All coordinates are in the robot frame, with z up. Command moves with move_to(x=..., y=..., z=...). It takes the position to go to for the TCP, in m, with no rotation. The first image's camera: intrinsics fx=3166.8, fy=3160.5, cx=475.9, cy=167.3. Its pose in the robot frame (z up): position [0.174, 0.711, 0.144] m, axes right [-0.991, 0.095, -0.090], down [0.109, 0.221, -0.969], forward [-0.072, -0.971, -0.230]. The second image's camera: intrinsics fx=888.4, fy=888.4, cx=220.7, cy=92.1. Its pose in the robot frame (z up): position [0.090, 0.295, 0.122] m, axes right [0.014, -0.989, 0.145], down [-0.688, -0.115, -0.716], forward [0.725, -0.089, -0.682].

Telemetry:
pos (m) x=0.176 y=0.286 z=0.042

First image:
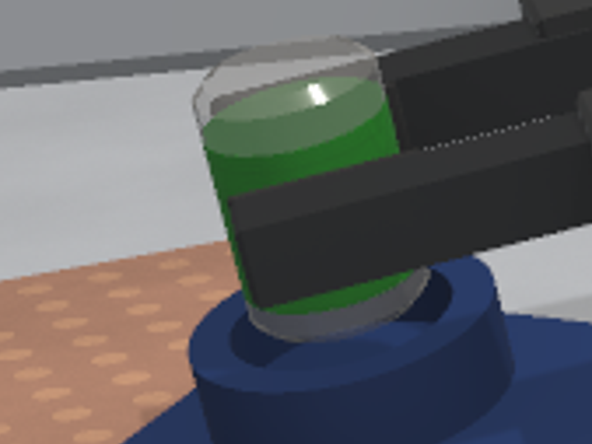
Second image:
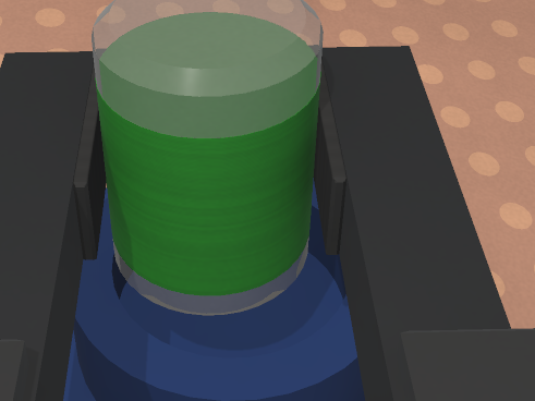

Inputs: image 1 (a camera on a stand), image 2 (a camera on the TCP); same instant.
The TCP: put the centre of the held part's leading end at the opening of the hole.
move_to(x=0.176, y=0.283, z=0.040)

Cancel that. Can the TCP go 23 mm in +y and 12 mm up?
move_to(x=0.176, y=0.309, z=0.054)
